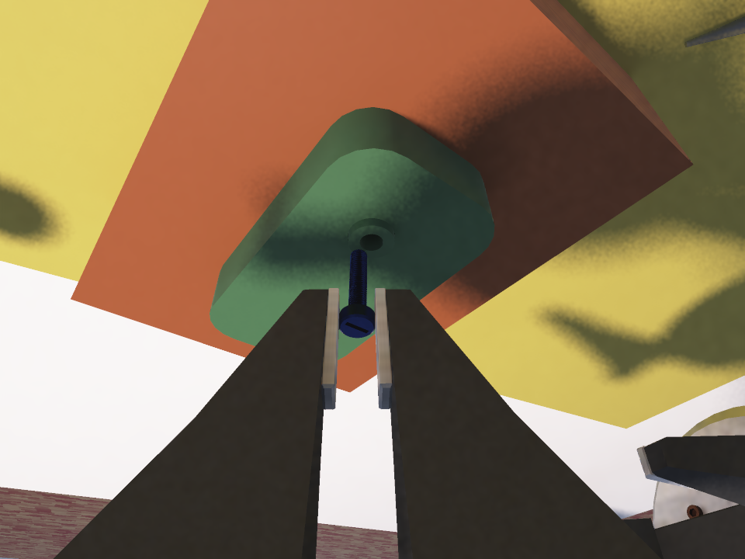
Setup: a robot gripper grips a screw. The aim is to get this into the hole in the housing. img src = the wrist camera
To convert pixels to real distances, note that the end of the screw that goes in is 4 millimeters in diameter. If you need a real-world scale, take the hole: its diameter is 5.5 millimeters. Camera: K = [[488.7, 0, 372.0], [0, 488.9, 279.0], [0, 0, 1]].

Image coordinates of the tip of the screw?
(358, 255)
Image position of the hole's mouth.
(371, 242)
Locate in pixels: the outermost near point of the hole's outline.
(371, 234)
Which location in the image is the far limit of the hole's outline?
(371, 250)
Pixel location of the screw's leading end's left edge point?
(350, 255)
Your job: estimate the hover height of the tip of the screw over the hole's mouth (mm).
2.1 mm
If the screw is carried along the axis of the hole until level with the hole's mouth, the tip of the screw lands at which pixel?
(358, 248)
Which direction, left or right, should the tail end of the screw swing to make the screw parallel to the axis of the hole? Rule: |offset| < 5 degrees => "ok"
ok
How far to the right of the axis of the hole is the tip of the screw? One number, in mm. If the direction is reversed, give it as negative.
-3.0
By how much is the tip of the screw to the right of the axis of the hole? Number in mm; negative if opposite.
-3.0
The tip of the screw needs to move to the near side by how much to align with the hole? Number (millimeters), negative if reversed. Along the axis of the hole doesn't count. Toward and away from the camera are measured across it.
+2.1
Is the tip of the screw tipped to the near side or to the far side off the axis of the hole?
far side
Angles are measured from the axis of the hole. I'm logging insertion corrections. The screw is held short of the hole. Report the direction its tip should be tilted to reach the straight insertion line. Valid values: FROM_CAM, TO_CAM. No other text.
TO_CAM
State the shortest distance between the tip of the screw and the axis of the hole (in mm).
3.6 mm
